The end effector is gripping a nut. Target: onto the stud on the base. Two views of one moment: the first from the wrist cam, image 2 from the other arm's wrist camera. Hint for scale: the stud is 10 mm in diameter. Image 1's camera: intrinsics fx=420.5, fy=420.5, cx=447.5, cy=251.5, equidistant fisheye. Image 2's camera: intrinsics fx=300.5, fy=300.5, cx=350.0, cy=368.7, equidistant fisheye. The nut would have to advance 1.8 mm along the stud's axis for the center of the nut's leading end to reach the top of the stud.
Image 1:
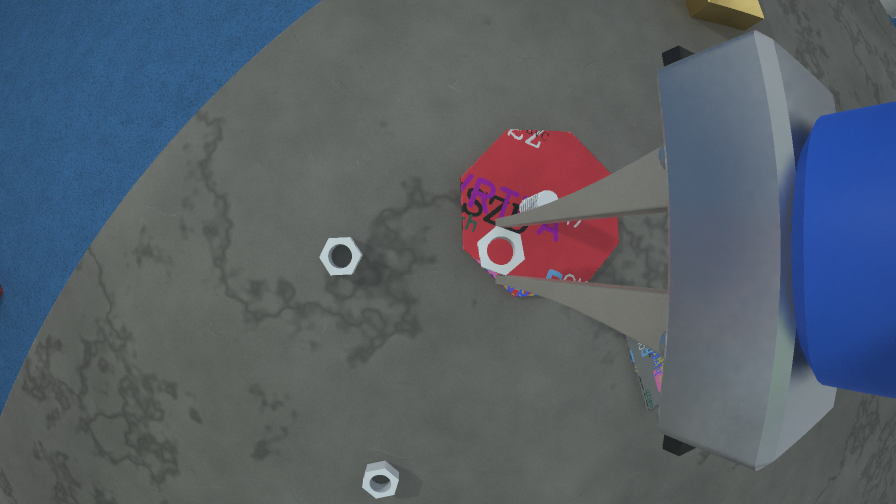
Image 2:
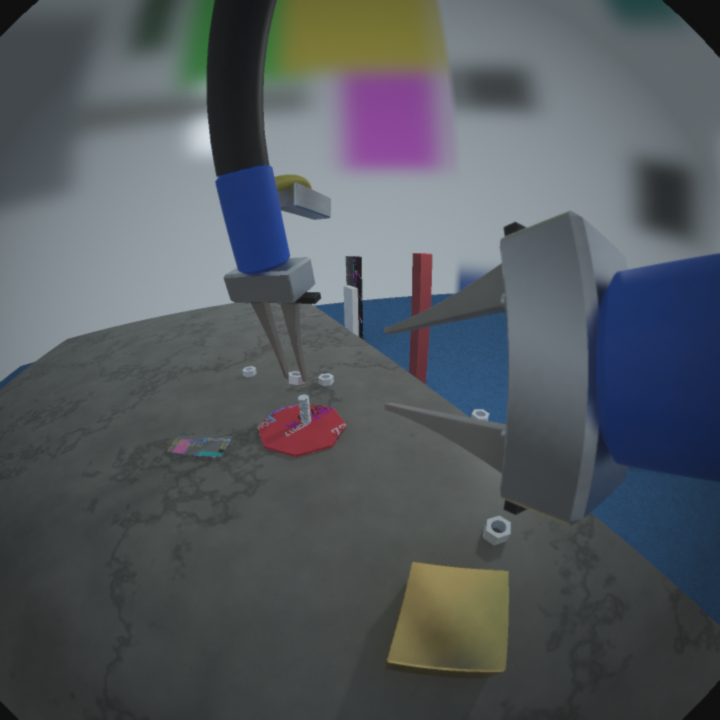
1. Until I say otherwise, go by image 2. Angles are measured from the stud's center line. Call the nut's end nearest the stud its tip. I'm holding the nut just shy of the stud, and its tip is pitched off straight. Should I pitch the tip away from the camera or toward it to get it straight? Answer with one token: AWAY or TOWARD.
AWAY
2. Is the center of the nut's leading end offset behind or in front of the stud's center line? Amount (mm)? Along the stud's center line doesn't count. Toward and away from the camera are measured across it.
Behind, 28.7 mm
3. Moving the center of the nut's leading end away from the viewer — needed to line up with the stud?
No
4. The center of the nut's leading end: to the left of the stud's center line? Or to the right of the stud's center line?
Left
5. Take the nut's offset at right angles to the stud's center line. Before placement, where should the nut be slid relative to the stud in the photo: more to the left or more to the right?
It should be slid more to the right.
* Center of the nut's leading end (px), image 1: (499, 252)
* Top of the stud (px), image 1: (548, 201)
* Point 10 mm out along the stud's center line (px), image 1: (557, 199)
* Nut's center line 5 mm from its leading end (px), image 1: (500, 251)
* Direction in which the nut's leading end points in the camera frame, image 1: [0.06, 0.07, 1.00]
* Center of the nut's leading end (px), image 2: (296, 382)
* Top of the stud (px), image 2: (303, 397)
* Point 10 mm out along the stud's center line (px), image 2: (302, 387)
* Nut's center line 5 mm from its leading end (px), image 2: (296, 377)
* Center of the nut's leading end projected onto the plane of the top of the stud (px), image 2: (296, 383)
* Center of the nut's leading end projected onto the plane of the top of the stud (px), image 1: (498, 252)
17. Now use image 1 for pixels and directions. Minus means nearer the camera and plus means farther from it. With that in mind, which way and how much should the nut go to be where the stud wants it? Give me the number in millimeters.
+24.6 mm
